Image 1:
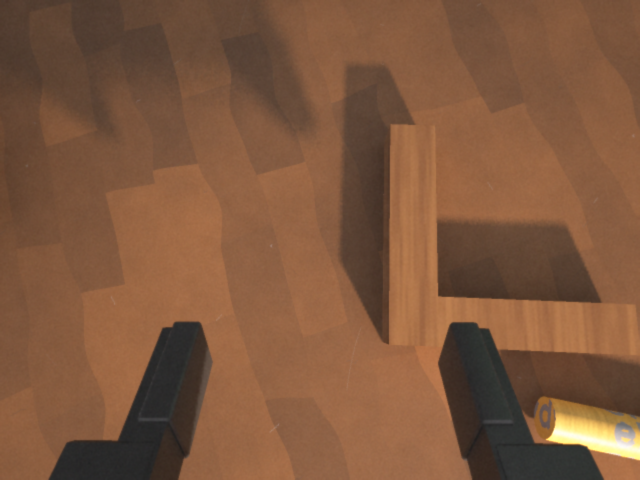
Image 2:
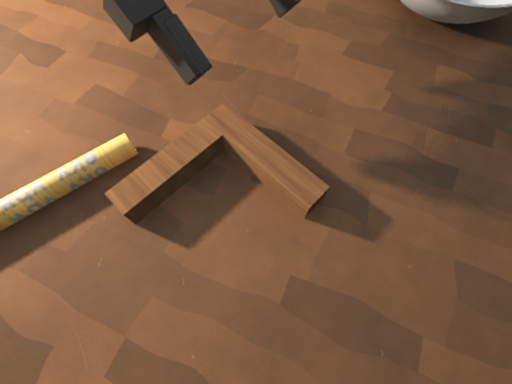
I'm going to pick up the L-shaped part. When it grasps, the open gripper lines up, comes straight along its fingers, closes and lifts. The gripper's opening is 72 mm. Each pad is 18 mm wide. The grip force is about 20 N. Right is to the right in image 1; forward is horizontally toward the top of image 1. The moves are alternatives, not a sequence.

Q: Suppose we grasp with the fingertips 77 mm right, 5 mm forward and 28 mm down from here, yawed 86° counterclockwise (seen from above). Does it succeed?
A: No

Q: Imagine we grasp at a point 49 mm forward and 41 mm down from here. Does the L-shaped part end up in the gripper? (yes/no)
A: no

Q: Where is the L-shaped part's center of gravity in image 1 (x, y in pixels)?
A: (460, 274)

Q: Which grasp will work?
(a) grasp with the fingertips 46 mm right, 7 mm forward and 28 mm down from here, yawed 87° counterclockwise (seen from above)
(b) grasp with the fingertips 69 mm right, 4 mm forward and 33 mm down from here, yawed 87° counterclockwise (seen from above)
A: (b)

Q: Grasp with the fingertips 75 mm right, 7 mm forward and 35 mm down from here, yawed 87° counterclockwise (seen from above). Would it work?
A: Yes.

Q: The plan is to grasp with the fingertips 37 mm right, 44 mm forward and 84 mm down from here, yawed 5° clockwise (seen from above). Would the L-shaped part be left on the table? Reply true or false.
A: true

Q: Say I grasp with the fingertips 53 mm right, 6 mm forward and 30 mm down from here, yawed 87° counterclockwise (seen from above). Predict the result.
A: It's held firmly, and lifts cleanly.

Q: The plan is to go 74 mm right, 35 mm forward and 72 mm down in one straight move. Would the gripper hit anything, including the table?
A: Yes

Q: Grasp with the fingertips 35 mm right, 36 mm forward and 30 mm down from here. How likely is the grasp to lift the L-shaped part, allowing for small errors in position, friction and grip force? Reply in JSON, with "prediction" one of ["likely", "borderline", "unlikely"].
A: {"prediction": "borderline"}

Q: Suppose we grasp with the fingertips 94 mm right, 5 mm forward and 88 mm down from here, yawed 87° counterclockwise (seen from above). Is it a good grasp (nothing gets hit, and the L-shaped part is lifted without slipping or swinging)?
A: No
